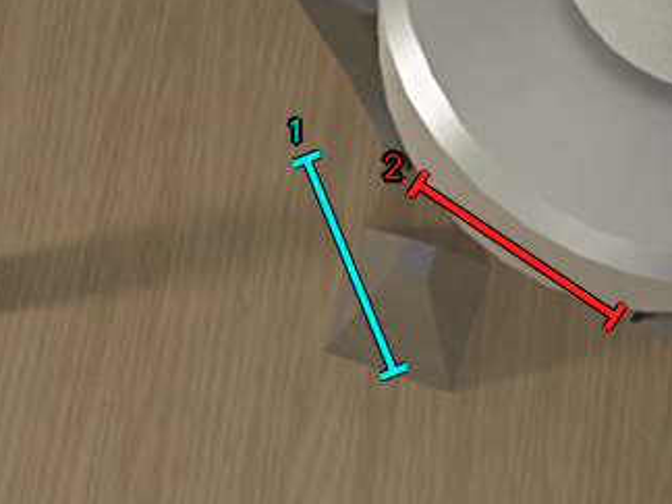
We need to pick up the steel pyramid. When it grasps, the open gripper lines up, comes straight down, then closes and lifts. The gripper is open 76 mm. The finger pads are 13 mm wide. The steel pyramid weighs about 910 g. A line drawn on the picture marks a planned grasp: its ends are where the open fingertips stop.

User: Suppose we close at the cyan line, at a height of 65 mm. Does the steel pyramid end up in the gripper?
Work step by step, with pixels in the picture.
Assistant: Open fingertips: [306, 159] and [393, 371]
Way in: clear.
The fingers overlap it by 23 mm from their tips.
They meet a corner or a slope.
That's too steep for friction to hold.
Answer: No
